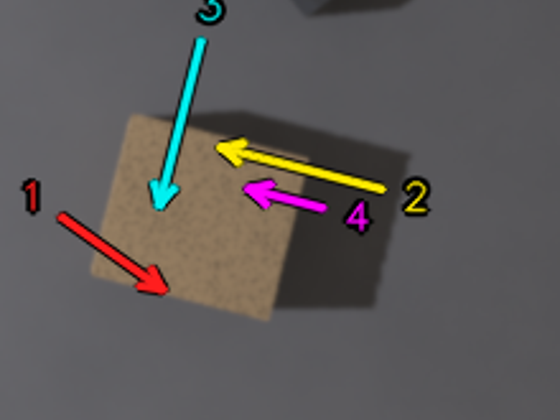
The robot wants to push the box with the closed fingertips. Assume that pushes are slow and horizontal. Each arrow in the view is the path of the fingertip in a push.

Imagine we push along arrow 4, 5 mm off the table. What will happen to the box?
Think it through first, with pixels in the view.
The push goes from (322, 208) to (248, 188).
In the view, it goes mostly left.
The center of mass is at (196, 214).
The push's line passes above the center of mass.
Pushing left, above the center of mass, turns it counterclockwise.
Answer: It slides, and turns counterclockwise by about 25° (seen from above).
